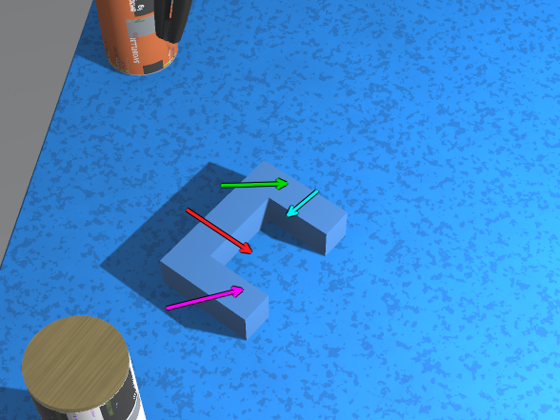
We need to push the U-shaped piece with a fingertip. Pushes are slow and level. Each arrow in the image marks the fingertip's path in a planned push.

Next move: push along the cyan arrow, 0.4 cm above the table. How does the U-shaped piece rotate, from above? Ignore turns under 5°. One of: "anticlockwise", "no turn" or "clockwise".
no turn
